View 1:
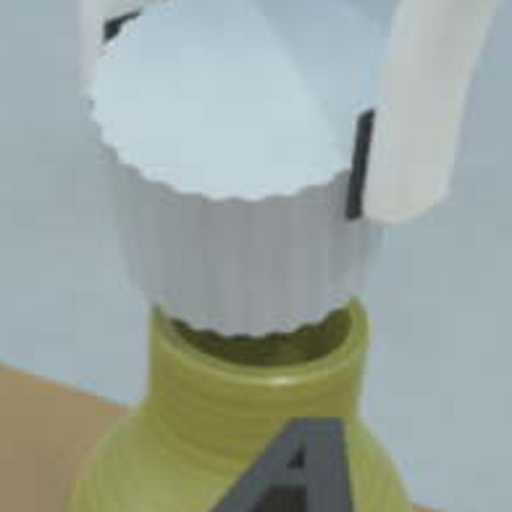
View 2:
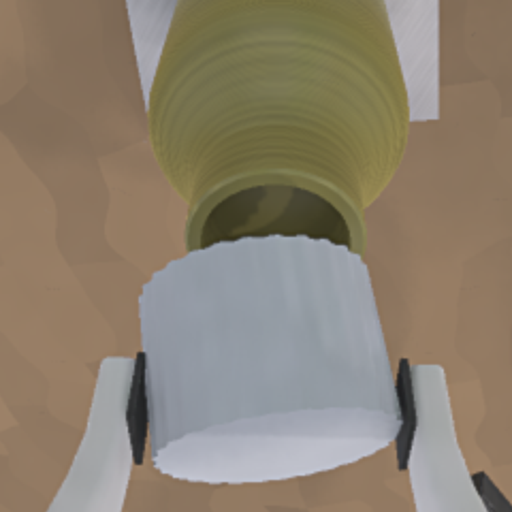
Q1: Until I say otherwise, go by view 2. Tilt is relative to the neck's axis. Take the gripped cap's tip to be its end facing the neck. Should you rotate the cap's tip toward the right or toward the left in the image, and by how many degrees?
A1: Toward the right, 9.8°
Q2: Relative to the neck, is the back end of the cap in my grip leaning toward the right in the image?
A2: Yes
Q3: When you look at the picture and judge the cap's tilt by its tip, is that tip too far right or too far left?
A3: The tip is too far left.
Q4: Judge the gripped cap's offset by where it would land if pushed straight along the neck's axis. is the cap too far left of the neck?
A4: yes
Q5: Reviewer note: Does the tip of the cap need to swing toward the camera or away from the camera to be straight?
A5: The tip needs to swing 19.7° away from the camera.
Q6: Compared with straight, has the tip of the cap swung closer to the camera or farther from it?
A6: closer
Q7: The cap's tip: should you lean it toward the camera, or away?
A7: away
